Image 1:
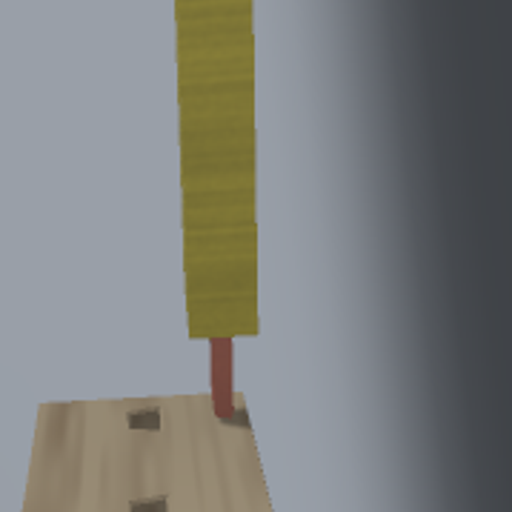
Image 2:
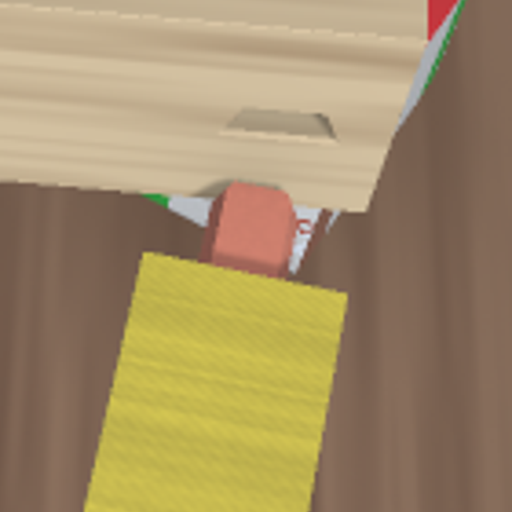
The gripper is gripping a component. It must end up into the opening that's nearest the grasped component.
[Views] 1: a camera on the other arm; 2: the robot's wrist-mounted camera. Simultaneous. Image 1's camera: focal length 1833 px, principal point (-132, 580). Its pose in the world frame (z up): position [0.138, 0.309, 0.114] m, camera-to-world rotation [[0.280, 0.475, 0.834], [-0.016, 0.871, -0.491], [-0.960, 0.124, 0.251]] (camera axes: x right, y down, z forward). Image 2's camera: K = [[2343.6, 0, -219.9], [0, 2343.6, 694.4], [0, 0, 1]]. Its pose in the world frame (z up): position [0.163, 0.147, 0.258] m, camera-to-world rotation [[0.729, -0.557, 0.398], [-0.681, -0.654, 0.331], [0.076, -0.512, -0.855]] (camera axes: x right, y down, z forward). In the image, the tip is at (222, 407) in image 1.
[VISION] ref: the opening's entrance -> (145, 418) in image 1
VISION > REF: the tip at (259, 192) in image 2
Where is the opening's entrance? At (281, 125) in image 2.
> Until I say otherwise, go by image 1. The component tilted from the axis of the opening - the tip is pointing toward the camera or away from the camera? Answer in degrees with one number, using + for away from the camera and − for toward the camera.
8
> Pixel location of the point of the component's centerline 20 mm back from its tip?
(217, 202)
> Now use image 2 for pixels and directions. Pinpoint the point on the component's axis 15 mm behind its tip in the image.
(227, 348)
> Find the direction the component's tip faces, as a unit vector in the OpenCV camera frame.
[0.25, -0.88, 0.41]
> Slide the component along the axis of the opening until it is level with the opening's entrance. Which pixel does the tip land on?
(259, 184)
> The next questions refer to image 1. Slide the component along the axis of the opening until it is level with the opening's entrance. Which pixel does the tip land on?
(222, 415)
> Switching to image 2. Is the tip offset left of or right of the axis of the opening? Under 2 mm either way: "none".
none
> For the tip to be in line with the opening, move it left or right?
Right
